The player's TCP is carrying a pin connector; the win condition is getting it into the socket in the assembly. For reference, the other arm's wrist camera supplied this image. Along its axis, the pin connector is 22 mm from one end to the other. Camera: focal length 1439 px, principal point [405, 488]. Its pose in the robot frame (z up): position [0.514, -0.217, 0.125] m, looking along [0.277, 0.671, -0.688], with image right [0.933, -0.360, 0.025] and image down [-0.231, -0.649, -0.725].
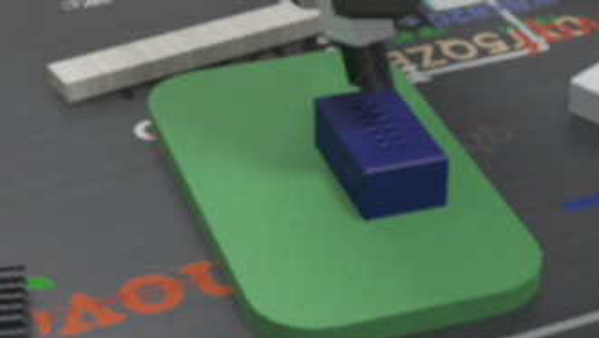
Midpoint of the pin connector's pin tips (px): [371, 87]
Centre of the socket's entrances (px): [379, 125]
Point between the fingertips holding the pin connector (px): [346, 12]
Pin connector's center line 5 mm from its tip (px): [364, 55]
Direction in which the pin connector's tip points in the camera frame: [0.23, 0.87, 0.44]
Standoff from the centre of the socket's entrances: 3.8 mm
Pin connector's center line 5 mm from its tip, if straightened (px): [372, 57]
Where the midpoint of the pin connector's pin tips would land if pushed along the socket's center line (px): [371, 109]
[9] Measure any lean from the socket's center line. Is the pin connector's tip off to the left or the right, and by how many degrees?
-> The right, 14.4°
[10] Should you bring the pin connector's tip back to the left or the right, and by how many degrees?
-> The left, 14.4°
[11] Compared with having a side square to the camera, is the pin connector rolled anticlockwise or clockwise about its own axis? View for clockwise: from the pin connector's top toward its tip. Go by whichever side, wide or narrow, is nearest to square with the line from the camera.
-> Anticlockwise
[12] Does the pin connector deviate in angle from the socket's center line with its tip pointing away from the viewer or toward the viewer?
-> Toward
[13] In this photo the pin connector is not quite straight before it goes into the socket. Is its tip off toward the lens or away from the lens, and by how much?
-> Toward the lens, 16.6°
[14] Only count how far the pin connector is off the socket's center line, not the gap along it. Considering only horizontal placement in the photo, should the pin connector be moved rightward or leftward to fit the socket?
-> It should be moved rightward.
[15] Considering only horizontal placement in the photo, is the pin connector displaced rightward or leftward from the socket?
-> It's displaced leftward.
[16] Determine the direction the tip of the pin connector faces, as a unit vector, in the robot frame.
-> [0.14, -0.35, -0.93]
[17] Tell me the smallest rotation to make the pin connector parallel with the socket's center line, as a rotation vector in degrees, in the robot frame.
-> [20, 8, 0]
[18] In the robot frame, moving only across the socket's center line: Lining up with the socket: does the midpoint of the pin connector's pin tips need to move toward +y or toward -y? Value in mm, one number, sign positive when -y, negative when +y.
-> 5.1
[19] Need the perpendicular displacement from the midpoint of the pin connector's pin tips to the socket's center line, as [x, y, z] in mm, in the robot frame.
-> [-0.5, -5.1, 0.0]
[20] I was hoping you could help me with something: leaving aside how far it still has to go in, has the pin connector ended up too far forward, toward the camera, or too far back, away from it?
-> back
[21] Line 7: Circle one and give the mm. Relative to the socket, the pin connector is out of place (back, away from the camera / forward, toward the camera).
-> Back, away from the camera, 4.9 mm
